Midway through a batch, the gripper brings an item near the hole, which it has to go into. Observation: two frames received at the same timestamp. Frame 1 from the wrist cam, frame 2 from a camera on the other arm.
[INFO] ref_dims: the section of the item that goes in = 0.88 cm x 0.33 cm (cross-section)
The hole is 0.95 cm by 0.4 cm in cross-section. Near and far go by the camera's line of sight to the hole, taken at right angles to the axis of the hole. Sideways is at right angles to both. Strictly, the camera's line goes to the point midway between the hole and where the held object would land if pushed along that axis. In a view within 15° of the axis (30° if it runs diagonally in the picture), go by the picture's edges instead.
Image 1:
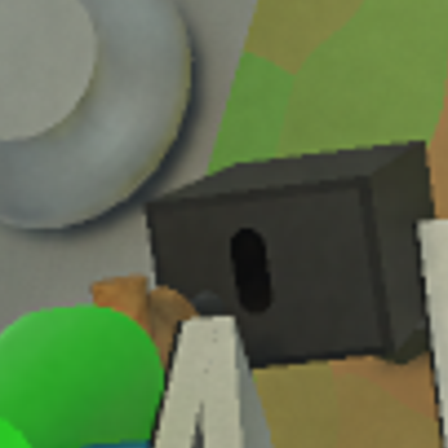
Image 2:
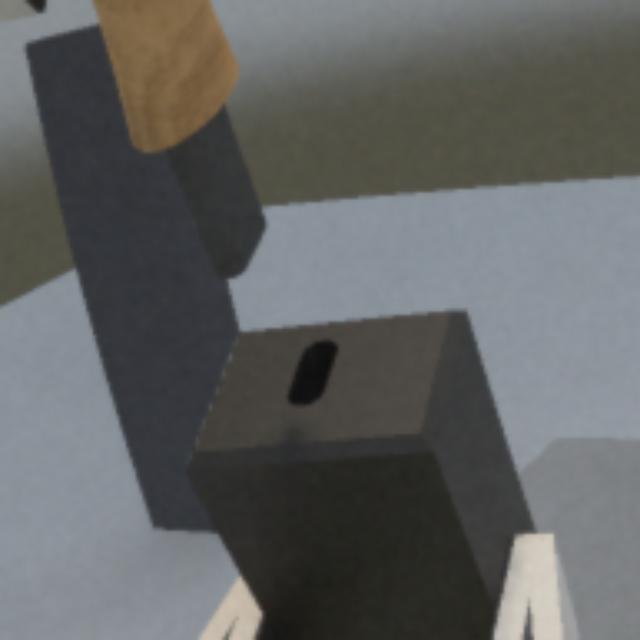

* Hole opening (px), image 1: x=251, y=271
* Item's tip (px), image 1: x=213, y=335
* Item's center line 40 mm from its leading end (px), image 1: x=87, y=432
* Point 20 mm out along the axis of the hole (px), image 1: x=204, y=303
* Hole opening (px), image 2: x=312, y=372
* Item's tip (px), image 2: x=241, y=249
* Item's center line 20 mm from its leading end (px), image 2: x=168, y=52
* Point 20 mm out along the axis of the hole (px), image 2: x=248, y=203
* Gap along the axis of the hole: 17.7 mm
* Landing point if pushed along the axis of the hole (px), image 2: x=301, y=398
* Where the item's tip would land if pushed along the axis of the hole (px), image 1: x=253, y=304

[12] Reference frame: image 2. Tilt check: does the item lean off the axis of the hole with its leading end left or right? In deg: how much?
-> 0°

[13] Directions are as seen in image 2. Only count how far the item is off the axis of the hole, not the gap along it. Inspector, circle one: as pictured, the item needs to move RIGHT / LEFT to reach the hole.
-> Right

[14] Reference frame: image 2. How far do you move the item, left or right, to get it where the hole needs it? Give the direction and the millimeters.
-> 2.0 mm right

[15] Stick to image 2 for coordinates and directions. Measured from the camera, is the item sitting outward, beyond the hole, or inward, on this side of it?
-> Inward

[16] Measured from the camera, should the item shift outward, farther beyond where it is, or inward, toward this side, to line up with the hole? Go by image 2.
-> Outward

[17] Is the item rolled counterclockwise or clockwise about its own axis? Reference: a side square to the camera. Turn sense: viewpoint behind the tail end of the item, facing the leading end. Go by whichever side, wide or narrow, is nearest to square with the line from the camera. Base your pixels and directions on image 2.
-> Clockwise
